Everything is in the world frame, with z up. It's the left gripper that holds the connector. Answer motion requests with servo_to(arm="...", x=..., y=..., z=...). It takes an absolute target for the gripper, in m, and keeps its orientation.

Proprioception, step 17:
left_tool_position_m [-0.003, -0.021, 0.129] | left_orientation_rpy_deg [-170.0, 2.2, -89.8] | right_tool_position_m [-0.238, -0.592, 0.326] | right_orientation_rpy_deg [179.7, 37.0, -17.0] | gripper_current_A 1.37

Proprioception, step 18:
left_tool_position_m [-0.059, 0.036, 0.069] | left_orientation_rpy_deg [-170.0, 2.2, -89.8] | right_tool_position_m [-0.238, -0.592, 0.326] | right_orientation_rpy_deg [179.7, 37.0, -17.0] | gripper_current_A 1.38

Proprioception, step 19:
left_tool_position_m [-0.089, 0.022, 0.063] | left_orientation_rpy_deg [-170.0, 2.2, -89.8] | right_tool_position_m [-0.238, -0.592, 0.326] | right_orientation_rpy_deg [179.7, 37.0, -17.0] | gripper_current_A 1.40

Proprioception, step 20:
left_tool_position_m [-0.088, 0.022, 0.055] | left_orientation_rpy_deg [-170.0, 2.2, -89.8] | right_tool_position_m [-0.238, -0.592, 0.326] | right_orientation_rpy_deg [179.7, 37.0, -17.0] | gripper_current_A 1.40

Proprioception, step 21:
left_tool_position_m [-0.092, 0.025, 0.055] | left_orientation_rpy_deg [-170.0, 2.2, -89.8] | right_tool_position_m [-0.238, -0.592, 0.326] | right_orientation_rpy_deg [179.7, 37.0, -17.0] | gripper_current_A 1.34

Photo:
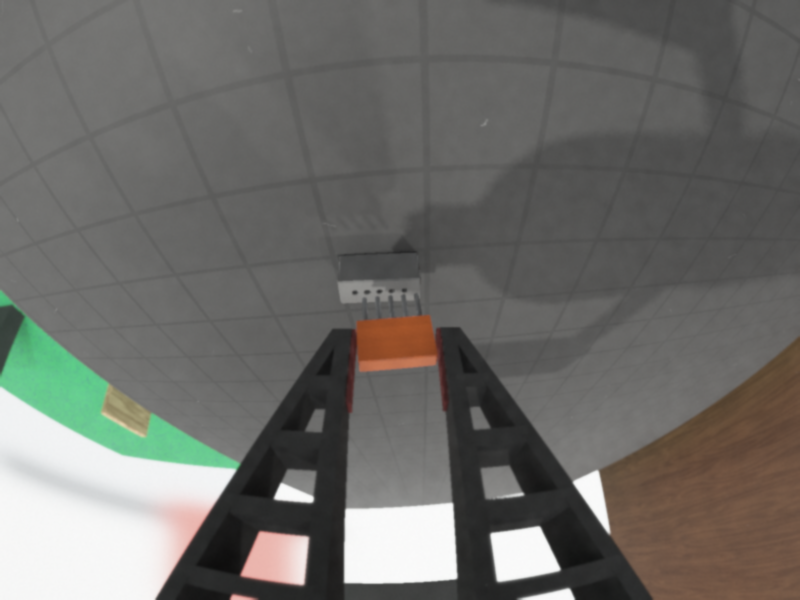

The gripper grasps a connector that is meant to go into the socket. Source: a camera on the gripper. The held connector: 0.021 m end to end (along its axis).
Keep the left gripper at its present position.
servo_to(arm="left", x=-0.092, y=0.025, z=0.055)
